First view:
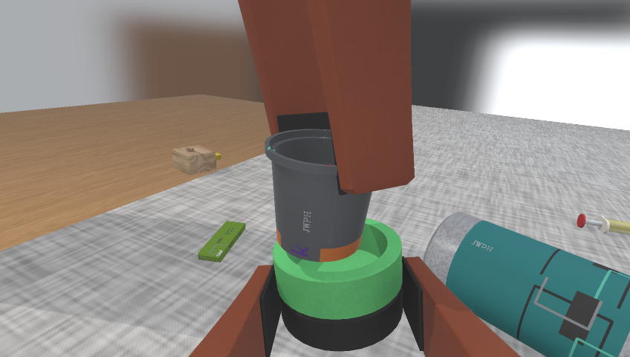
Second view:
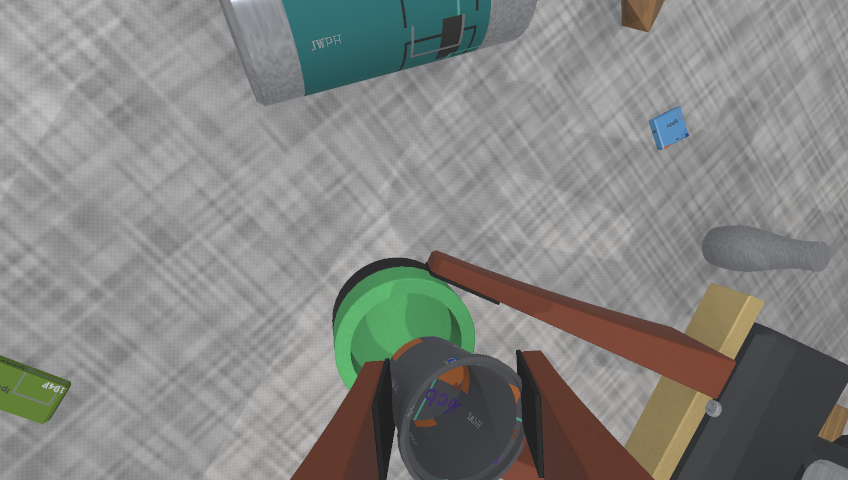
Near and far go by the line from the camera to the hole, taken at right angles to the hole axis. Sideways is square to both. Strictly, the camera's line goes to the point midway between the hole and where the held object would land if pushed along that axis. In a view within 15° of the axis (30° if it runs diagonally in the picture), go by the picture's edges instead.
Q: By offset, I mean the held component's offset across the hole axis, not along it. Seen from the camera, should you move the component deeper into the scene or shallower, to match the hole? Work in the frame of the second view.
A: Shallower
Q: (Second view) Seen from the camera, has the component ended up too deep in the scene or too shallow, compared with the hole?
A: Too deep
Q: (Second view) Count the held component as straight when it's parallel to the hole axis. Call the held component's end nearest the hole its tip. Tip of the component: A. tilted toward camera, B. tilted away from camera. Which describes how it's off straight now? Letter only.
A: B
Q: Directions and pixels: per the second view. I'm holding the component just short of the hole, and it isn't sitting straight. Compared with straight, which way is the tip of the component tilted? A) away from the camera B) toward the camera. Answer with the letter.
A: A
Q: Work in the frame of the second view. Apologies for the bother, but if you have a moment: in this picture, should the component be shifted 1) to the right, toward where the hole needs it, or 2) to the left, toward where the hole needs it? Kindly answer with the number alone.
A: 2
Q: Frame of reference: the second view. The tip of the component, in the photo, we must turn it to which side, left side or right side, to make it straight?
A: right
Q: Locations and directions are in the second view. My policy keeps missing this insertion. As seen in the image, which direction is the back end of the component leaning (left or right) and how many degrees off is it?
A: Right, 9 degrees
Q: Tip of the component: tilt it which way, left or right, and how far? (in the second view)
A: 9° to the right
